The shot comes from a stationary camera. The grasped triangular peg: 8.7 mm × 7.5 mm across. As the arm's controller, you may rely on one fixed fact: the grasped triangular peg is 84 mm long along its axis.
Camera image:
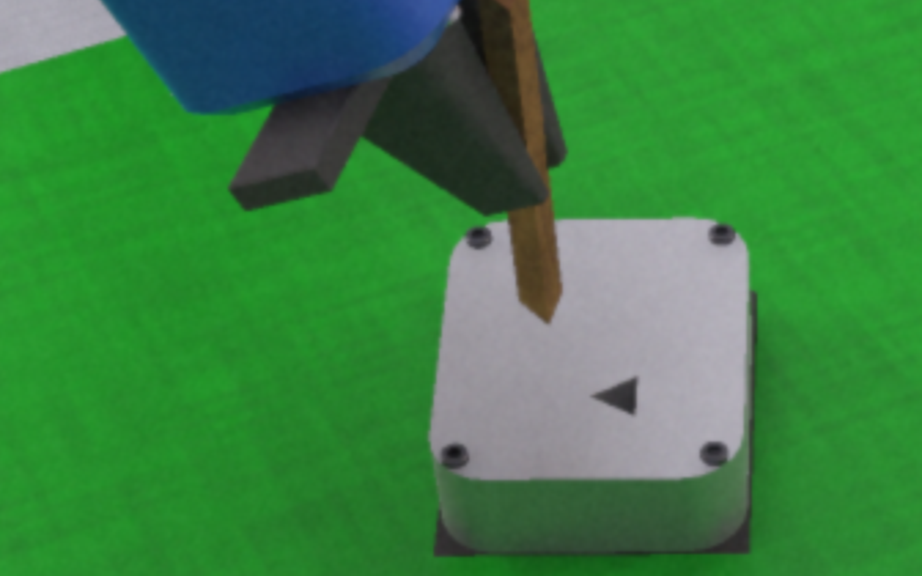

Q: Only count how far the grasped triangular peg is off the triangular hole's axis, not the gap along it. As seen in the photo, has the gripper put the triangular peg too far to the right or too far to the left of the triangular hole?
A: It has put it too far to the left.

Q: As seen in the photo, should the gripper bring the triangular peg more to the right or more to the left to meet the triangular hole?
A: It should bring it more to the right.

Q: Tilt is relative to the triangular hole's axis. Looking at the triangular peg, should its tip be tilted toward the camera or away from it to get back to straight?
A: toward
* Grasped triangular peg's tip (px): (543, 306)
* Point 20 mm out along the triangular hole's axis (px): (614, 325)
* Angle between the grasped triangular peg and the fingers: 28.7°
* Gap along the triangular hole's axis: 27 mm
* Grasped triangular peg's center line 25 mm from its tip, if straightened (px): (532, 212)
